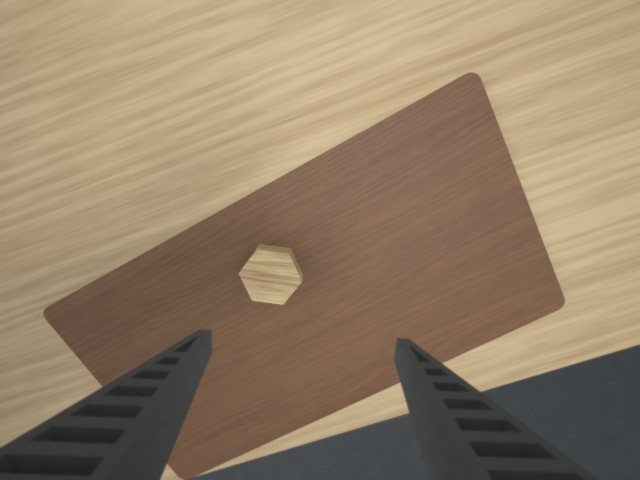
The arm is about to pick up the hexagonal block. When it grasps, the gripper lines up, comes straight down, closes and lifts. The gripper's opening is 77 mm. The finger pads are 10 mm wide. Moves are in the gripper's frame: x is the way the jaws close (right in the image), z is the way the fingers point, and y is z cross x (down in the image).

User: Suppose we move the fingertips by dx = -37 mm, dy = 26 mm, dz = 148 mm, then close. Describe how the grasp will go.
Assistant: It's held firmly, and lifts cleanly.

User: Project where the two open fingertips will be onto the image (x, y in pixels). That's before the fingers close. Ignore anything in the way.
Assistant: (217, 270) and (309, 274)

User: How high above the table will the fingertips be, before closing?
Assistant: 4 mm
